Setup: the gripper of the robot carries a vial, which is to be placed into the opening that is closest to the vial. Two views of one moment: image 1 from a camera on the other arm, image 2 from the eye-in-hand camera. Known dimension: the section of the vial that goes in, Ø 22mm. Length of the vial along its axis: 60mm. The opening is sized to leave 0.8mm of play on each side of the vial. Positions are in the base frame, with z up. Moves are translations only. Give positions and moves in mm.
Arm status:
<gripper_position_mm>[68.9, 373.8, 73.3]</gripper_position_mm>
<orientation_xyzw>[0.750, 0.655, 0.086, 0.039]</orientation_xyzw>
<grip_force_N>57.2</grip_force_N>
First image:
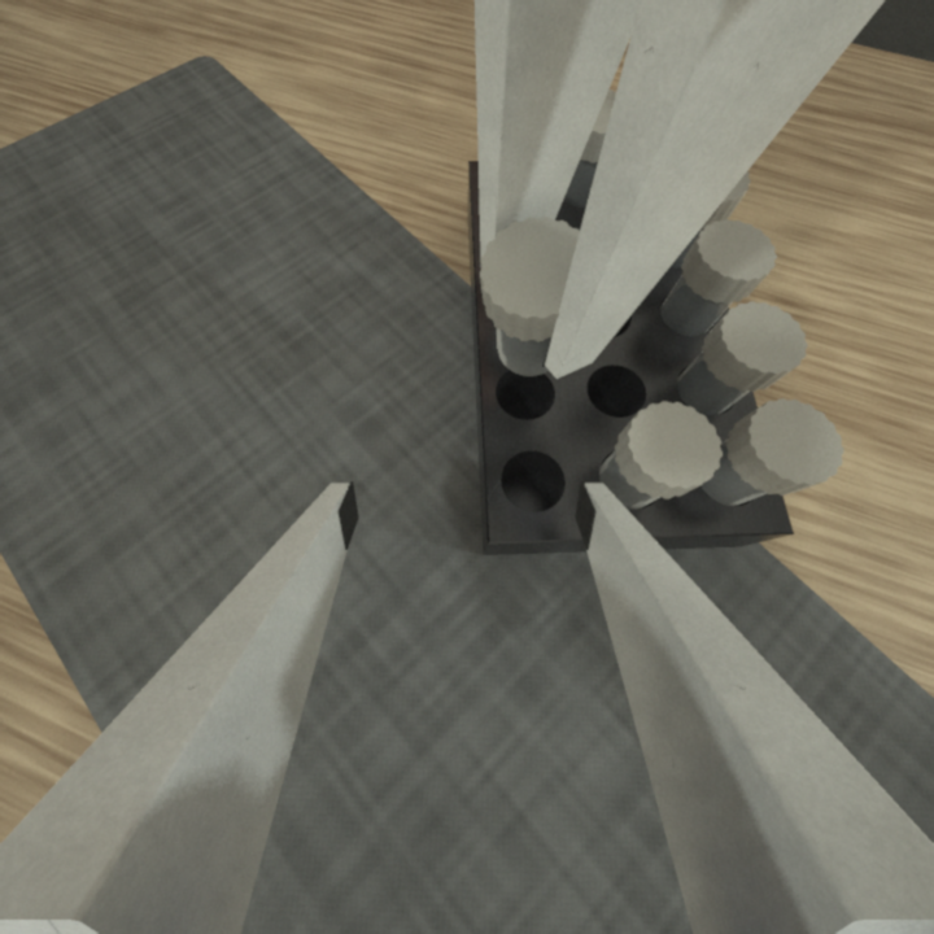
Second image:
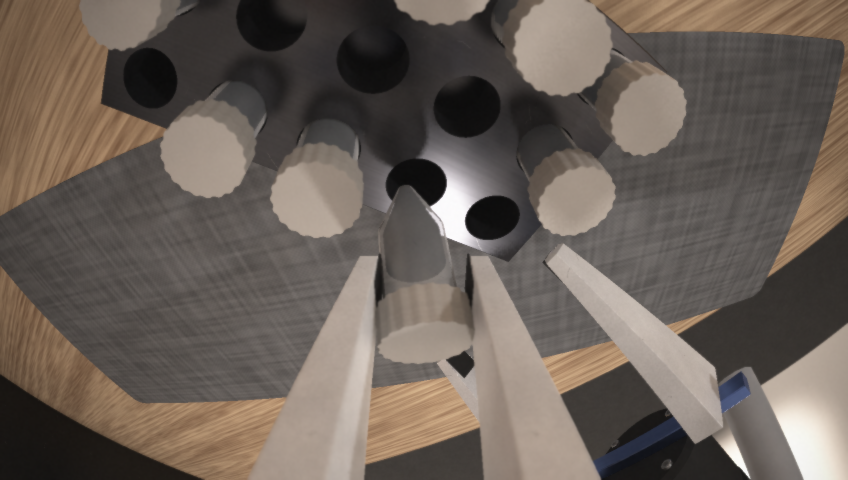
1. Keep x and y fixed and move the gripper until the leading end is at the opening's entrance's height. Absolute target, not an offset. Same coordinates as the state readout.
[68.9, 373.8, 65.3]

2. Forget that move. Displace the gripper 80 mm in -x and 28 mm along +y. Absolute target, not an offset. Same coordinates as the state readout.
[-11.1, 401.8, 73.3]
